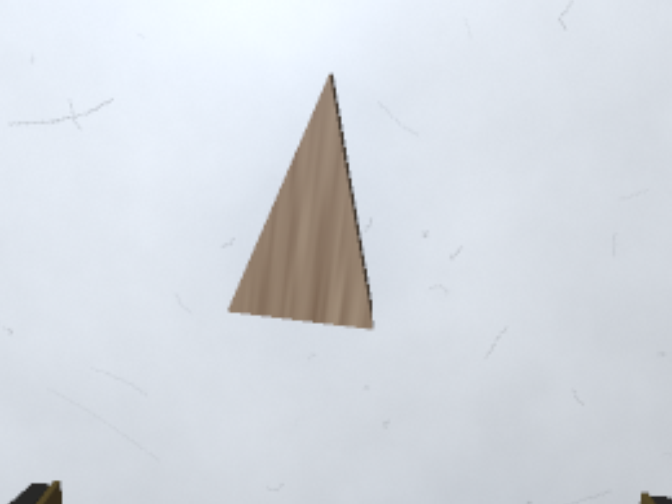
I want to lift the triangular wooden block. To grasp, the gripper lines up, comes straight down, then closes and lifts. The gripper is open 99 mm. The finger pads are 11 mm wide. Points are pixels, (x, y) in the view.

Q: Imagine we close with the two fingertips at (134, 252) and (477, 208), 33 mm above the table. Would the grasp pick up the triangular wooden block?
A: No.
